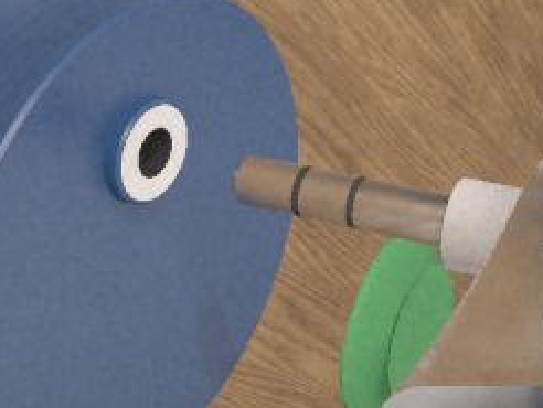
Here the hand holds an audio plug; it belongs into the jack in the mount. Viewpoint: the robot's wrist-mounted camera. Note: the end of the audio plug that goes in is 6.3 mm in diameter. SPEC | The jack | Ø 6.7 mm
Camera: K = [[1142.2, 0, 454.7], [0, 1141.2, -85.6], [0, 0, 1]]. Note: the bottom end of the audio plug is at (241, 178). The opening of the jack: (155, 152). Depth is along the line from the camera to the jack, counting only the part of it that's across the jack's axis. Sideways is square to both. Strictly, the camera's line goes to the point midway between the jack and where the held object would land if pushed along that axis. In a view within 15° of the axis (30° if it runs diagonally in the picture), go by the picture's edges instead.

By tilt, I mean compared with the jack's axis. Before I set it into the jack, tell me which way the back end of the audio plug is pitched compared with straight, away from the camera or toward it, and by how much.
Away from the camera by 4.4°
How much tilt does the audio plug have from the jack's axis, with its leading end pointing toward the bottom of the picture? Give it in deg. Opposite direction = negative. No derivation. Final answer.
3.2
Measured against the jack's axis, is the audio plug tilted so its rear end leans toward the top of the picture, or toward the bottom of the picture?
up
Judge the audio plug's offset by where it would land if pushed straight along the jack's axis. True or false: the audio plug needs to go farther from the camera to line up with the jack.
False
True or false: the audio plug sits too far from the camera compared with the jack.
True
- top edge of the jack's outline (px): (163, 127)
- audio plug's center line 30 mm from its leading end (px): (457, 223)
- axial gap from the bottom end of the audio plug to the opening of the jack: 11 mm
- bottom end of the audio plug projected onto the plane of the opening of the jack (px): (171, 158)
